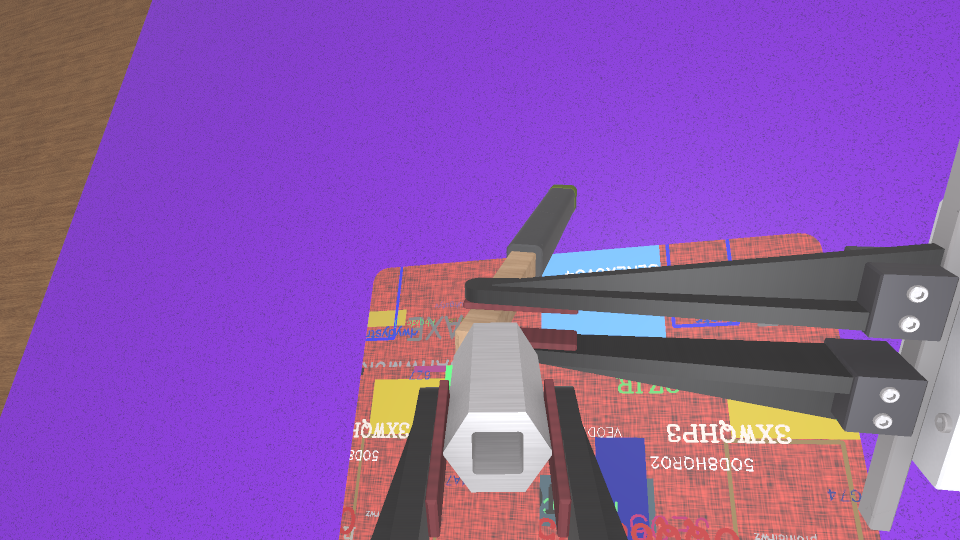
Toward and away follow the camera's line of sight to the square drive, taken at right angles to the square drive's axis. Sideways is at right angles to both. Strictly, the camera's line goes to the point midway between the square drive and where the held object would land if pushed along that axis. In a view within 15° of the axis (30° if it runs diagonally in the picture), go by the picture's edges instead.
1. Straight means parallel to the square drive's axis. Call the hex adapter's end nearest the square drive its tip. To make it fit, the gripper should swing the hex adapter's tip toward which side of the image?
Right
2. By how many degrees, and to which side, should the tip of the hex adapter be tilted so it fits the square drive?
13° to the right
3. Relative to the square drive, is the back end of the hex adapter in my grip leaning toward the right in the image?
Yes
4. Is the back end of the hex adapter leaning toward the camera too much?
Yes
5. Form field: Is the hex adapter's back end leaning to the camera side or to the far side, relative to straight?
The back end leans 7° to the camera side.
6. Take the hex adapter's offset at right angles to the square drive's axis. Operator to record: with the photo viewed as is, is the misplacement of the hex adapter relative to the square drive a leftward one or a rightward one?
Rightward
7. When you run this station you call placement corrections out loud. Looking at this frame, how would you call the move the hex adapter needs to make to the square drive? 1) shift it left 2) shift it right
1
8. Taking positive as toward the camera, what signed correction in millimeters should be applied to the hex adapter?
-4.7 mm
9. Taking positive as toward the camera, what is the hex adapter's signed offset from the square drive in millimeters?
+4.7 mm
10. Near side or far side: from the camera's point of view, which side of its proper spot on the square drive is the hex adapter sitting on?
Near side
